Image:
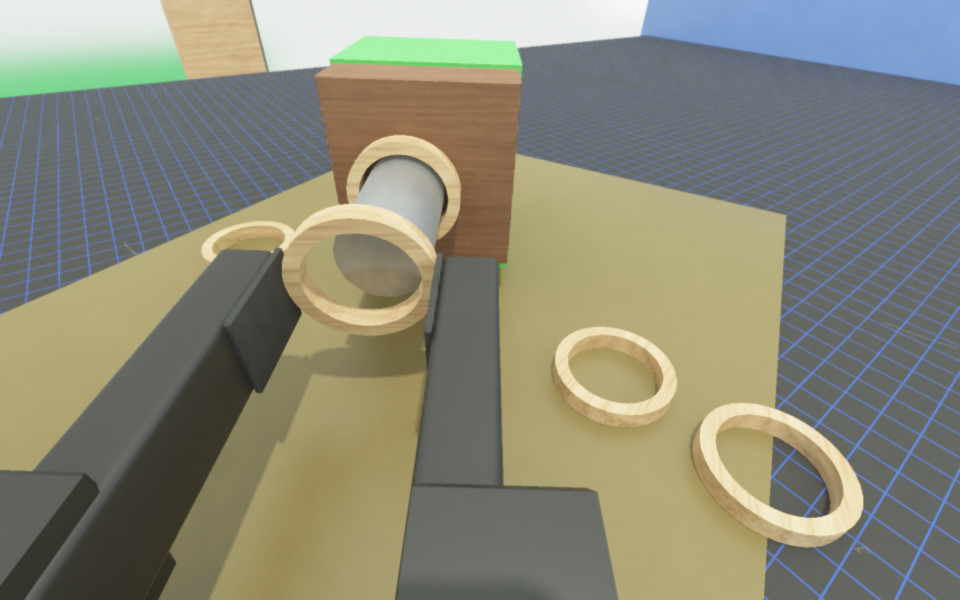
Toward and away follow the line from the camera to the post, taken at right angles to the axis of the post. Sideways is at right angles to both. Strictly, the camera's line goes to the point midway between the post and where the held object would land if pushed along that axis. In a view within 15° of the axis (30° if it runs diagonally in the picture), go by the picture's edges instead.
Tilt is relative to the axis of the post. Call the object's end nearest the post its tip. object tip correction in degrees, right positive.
5.9

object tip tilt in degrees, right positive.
-5.9

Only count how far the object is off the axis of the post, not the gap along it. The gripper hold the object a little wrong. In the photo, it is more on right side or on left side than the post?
Left side

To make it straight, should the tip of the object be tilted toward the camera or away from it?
The tip should be tilted 2.1° away from the camera.
